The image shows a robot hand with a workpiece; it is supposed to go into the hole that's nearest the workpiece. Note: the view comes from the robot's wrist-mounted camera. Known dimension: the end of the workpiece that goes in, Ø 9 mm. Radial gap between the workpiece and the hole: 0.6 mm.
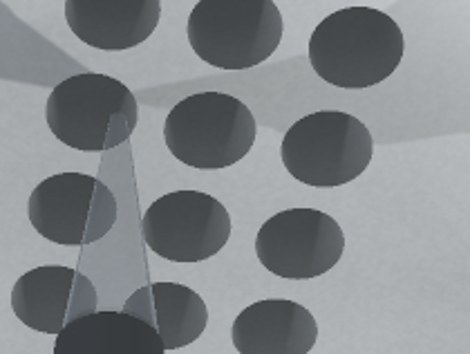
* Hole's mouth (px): [91, 112]
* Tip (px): [118, 119]
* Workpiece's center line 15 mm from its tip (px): [114, 221]
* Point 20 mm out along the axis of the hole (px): [86, 227]
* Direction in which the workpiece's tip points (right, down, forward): [0.04, -0.54, 0.84]
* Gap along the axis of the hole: 3.6 mm
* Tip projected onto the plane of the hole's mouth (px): [118, 100]
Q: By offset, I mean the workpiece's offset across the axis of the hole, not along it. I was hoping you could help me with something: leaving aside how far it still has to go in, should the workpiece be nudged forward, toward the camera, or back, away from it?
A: back
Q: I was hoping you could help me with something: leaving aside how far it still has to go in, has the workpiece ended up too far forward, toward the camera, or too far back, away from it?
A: forward
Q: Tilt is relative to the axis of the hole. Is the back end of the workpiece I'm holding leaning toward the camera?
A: No.
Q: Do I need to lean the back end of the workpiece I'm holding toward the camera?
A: Yes.
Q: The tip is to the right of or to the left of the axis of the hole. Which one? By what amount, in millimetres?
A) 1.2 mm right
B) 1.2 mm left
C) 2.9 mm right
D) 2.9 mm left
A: C
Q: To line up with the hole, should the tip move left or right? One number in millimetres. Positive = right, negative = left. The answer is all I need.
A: -2.9
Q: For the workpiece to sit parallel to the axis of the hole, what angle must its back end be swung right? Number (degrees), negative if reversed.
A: 1
